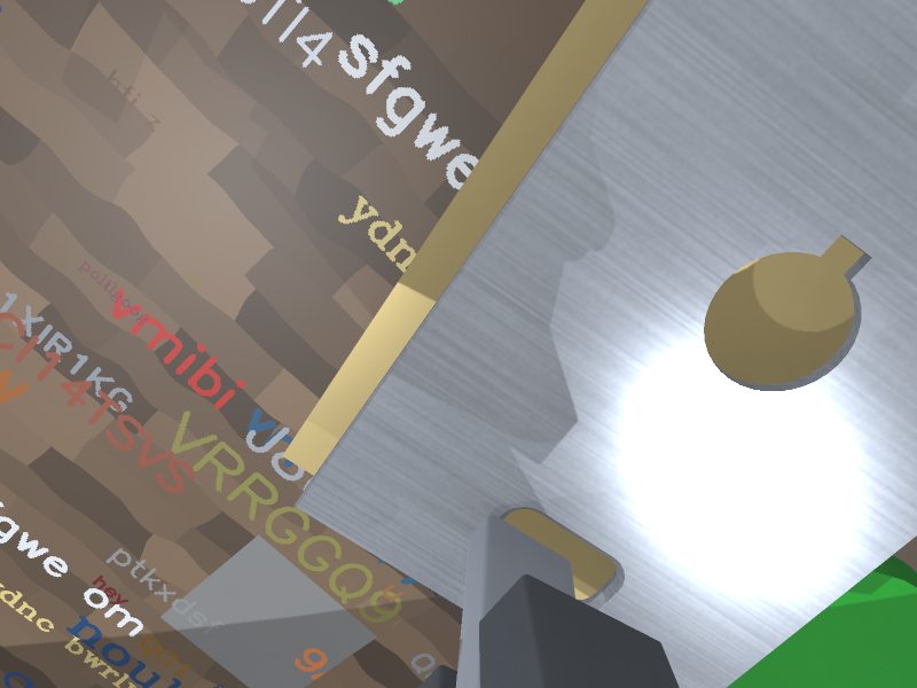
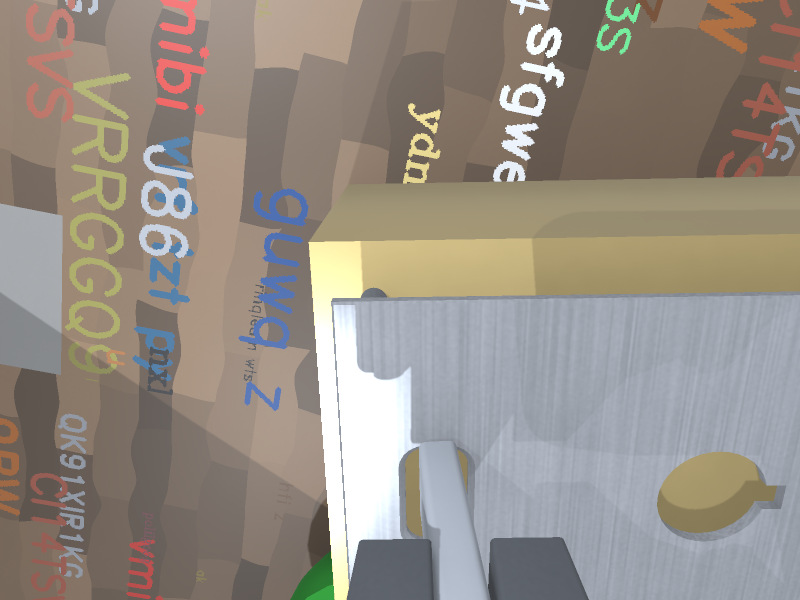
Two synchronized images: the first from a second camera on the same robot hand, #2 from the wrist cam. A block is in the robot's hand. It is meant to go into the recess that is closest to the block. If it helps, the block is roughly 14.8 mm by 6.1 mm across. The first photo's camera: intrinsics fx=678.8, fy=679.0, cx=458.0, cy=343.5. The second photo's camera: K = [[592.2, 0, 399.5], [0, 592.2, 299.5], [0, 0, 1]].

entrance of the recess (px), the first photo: (551, 562)
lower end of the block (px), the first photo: (520, 552)
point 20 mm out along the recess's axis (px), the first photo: (554, 673)
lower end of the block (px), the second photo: (437, 479)
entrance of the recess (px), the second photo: (436, 499)
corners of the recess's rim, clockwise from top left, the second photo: (404, 451), (469, 451), (467, 545), (406, 545)
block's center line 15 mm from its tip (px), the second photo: (448, 545)
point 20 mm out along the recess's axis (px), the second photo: (442, 591)
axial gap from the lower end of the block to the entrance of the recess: 2.1 mm
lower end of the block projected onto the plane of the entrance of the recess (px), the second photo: (437, 471)
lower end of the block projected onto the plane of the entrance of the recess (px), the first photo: (520, 542)

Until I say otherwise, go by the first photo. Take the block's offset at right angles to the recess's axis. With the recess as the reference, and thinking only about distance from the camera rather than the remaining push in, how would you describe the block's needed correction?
Further from the camera

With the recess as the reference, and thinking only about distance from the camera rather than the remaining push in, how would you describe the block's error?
Closer to the camera than the target

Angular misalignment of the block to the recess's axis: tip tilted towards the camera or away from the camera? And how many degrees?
2 deg away

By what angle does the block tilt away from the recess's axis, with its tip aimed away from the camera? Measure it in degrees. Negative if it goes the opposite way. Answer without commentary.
2

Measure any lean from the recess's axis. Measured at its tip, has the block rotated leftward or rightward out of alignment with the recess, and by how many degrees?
Leftward, 2°

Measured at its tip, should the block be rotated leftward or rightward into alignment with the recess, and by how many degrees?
Rightward, 2°

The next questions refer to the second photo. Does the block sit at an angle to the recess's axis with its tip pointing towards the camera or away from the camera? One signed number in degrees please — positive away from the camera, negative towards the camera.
-1
